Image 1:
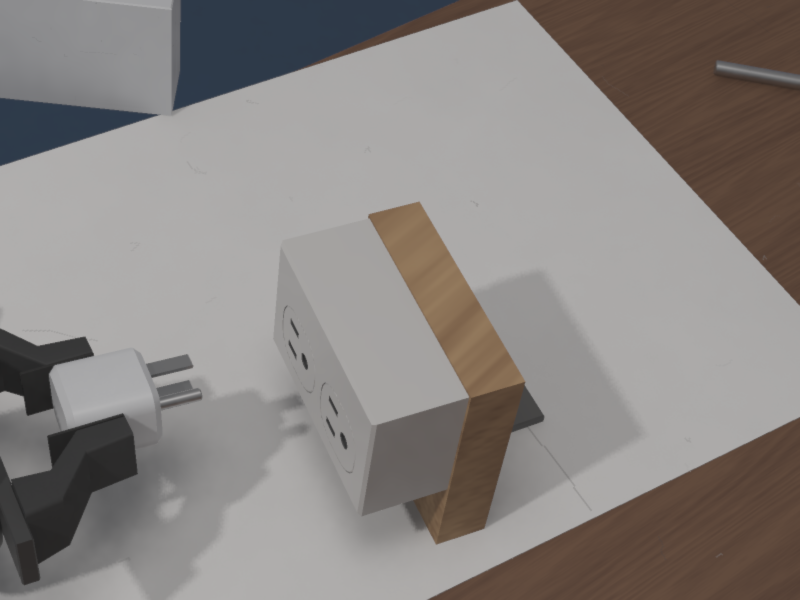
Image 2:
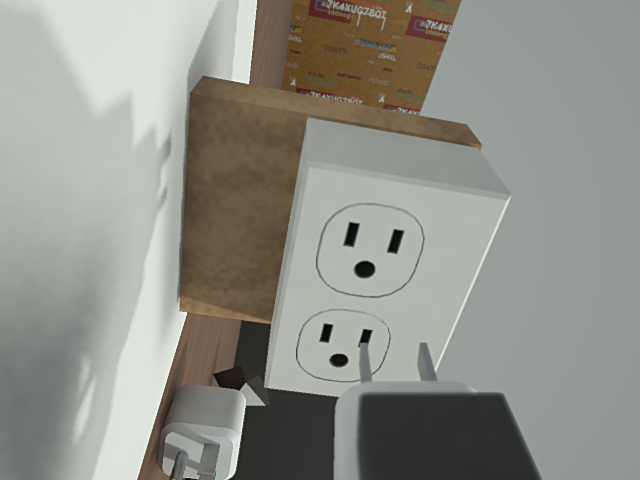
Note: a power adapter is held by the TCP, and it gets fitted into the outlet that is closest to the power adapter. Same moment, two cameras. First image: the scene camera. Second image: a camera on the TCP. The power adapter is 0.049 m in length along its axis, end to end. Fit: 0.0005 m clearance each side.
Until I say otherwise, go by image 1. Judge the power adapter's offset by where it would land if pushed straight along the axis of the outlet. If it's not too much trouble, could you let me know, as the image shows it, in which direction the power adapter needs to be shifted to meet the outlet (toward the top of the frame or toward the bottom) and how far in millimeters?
Toward the top of the frame, 2 mm

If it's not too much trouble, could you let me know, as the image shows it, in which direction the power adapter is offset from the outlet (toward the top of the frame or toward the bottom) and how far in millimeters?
Toward the bottom of the frame, 2 mm

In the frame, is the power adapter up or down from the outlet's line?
It's down from the line in the frame.

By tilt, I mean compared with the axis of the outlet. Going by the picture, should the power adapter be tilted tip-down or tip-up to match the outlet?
tip-up

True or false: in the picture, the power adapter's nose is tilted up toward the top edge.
False

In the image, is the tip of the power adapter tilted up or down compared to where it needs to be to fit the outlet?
down

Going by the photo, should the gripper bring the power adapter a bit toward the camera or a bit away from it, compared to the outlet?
A bit away from the camera, 4 mm.
